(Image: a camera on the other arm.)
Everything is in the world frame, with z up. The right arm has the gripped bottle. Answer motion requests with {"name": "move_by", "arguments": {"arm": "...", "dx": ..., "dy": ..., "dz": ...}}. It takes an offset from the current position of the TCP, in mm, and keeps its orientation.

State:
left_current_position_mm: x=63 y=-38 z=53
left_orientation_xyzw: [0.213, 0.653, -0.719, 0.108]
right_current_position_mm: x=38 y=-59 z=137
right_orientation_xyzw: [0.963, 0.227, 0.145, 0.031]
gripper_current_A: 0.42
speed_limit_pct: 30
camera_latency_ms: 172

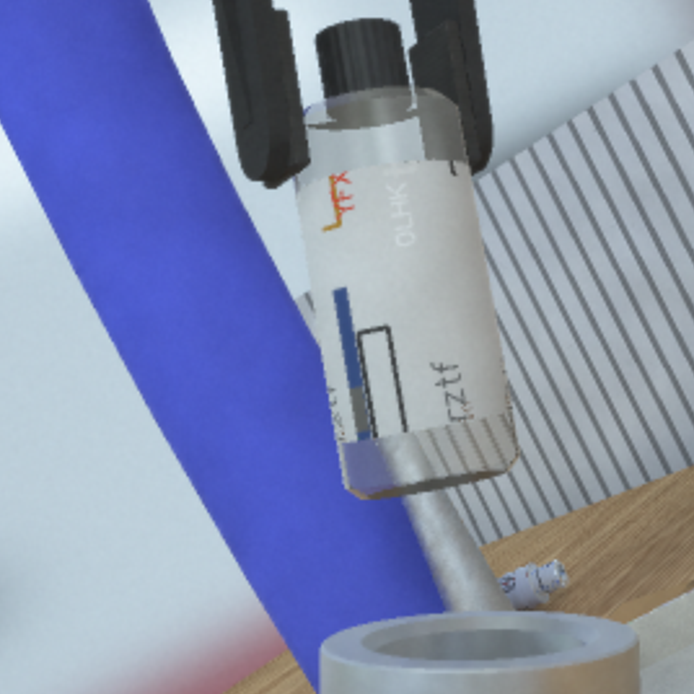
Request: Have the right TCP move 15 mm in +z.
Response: {"name": "move_by", "arguments": {"arm": "right", "dx": 0, "dy": 0, "dz": 15}}
